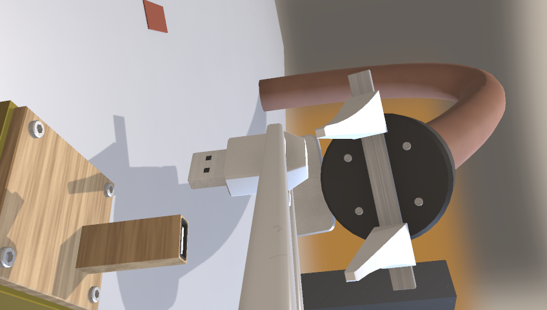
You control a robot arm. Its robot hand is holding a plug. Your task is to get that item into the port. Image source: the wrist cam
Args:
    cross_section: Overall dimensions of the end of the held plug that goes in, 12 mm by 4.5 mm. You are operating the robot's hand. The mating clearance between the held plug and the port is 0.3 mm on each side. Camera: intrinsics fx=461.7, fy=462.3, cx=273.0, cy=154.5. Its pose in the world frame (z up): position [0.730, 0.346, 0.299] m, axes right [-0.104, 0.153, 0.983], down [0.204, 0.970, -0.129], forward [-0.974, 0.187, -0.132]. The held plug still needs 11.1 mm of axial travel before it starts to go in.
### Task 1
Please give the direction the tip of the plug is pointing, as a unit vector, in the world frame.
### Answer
[-0.01, -0.02, -1.00]
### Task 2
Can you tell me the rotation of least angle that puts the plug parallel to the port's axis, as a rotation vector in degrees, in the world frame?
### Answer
[1, 0, 0]
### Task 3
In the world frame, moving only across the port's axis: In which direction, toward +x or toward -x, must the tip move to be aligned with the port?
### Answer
-x
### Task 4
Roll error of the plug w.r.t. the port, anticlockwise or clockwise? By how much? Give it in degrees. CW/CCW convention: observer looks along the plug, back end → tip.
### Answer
16 degrees clockwise
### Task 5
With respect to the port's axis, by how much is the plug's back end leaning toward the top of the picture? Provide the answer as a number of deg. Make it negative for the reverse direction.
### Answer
-1
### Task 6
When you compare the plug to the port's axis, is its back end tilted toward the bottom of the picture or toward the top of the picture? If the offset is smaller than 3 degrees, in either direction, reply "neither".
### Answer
neither
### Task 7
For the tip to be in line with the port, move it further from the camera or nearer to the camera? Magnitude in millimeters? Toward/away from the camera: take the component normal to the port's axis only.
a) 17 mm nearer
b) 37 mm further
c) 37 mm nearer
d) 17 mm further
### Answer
d
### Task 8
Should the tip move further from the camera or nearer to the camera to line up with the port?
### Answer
further
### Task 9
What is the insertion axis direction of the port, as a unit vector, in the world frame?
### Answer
[0.00, 0.00, -1.00]
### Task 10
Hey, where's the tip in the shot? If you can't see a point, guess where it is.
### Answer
(192, 170)
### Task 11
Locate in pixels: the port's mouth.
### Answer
(183, 239)
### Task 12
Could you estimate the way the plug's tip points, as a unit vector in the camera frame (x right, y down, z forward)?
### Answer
[-0.98, 0.11, 0.13]
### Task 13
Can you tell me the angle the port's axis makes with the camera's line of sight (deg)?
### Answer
70
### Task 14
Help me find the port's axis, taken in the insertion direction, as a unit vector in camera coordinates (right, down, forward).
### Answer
[-0.98, 0.13, 0.13]
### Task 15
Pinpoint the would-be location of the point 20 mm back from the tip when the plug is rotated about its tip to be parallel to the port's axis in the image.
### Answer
(253, 162)
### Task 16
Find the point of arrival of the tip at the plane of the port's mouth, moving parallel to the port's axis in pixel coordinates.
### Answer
(158, 175)
